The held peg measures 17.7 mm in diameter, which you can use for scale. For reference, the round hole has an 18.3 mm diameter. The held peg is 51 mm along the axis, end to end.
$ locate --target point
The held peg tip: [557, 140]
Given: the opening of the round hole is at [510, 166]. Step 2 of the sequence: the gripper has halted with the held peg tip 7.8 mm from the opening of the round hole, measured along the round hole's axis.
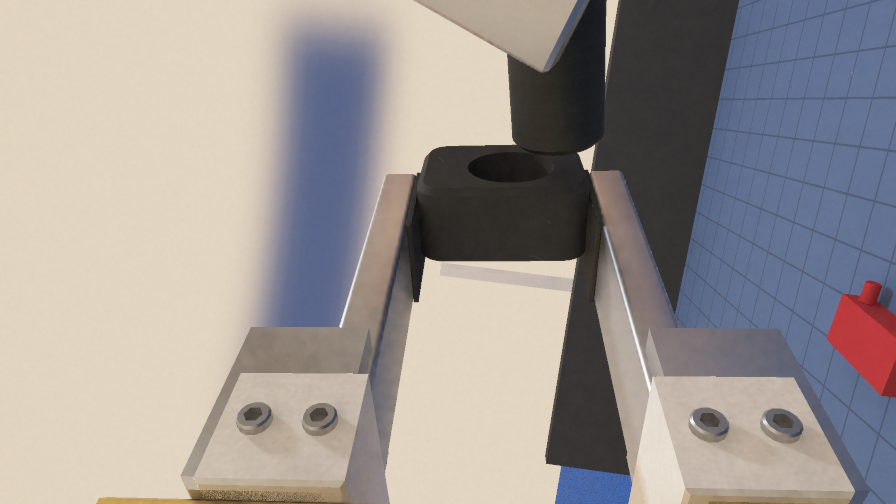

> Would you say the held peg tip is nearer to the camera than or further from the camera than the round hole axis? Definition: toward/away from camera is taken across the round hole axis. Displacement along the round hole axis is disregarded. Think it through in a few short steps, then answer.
Tip at [557, 140], round hole at [510, 166]
Gap along the axis ≈ 7.8 mm
Pushed straight in, it lands at [556, 177]
Its miss has a component of 10.9 px nearer to the camera
Scale that way ≈ 1.75 px/mm
Offset = 10.9 / 1.75 = 6.2 mm
Final answer: Nearer
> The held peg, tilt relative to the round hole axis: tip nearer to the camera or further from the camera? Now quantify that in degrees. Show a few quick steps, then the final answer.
If it were straight, the held peg would be seen about 72° from end-on
It's seen about 69° from end-on
Its tail end leans 72 - 69 = 3° nearer to the camera, so its tip points further from the camera
Final answer: 3° further
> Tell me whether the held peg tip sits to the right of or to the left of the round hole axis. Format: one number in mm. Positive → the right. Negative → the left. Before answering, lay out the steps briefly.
Tip at [557, 140], round hole at [510, 166]
Gap along the axis ≈ 7.8 mm
Pushed straight in, it lands at [556, 177]
Its miss has a component of 45.8 px to the right
Scale that way ≈ 4.86 px/mm
Offset = 45.8 / 4.86 = 9.4 mm
Final answer: 9.4
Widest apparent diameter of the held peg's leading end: 77 px
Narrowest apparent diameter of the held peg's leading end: 28 px
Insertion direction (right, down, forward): [0.04, 0.88, 0.47]
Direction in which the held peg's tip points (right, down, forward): [0.11, 0.85, 0.51]
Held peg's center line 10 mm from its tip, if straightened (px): [560, 89]
